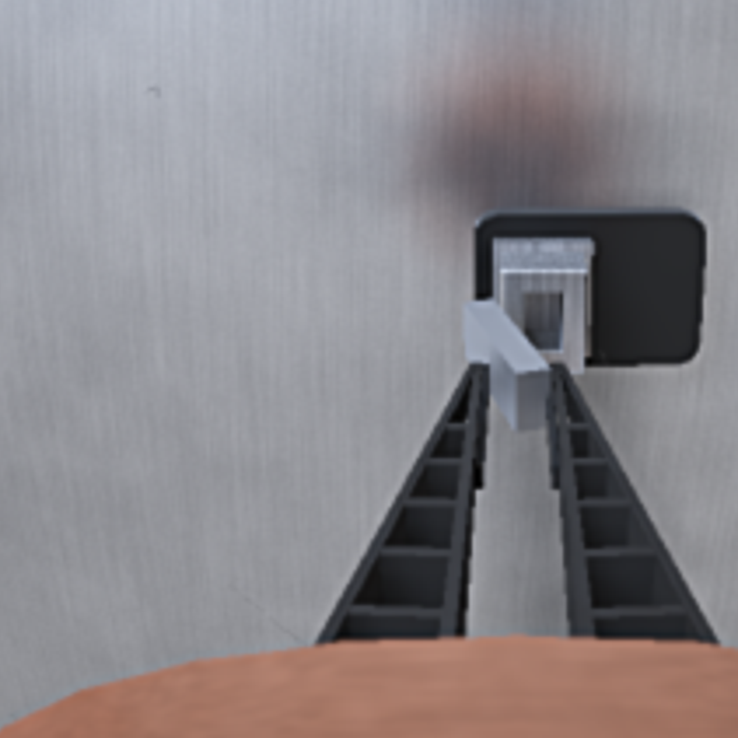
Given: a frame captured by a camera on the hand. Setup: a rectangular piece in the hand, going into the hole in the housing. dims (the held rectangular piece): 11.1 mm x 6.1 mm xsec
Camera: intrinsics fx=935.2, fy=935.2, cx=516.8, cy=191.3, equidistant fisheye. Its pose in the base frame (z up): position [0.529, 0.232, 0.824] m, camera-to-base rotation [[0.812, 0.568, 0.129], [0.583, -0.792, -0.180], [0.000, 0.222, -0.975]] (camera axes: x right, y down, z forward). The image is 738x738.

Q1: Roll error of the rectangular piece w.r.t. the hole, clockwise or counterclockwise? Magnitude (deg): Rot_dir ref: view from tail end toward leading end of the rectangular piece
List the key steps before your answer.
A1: Across its leading end, its midline runs from (464, 328) to (493, 325)
Matched to the hole, that would run from (464, 328) to (493, 325)
So it's rolled about 0°
So: 0 deg
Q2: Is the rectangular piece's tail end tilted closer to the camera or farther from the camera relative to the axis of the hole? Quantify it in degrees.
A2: Farther, 1 deg
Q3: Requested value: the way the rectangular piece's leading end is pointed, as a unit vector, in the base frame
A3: [-0.26, -0.16, -0.95]
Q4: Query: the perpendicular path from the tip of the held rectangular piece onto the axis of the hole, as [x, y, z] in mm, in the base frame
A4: [10.4, 7.5, 0.0]
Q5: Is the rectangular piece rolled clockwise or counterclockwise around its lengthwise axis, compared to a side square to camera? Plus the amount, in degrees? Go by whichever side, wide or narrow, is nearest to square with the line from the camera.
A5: Clockwise, 32 deg
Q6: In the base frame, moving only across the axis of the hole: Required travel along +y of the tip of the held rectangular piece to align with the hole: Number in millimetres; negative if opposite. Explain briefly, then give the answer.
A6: Move right ≈ 12.8 mm, along [0.82, 0.57, 0.00]
Move farther from the camera ≈ -0.3 mm, along [0.57, -0.82, 0.00]
y: 12.8 × 0.57 + -0.3 × -0.82 = 7.5 mm
So: 7.5
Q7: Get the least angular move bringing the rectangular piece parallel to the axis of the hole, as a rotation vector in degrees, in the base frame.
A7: [9, -15, 0]
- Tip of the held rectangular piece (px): (478, 327)
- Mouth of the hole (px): (543, 322)
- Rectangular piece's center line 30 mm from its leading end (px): (525, 390)
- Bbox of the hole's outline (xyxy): [524, 293, 563, 352]
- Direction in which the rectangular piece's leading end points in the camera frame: [-0.30, -0.23, 0.93]
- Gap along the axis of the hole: 2.1 mm
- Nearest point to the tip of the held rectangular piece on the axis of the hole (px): (543, 326)
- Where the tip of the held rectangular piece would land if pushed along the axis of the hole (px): (479, 323)
